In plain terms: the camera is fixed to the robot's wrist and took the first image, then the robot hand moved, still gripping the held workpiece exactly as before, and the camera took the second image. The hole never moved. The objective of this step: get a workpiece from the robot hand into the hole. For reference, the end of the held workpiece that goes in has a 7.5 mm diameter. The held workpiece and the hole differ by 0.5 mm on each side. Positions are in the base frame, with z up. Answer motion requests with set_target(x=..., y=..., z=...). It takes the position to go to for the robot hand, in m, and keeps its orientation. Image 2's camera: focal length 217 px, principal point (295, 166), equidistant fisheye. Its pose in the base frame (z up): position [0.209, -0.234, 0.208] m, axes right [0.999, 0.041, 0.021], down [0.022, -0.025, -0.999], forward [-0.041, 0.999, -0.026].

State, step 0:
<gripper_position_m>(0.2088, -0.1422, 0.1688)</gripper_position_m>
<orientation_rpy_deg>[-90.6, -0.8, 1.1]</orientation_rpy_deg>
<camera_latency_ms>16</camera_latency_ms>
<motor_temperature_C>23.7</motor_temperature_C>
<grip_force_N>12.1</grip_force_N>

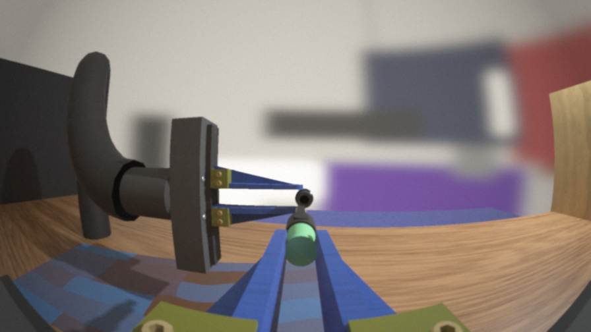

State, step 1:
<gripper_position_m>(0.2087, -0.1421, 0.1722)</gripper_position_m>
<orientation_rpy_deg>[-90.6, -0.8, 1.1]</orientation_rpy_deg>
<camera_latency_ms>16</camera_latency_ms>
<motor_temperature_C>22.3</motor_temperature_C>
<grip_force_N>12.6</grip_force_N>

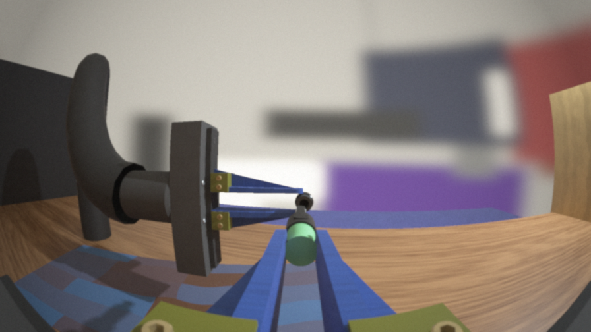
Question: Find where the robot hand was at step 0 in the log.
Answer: (0.2088, -0.1422, 0.1688)

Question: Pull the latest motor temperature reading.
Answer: 22.3 C
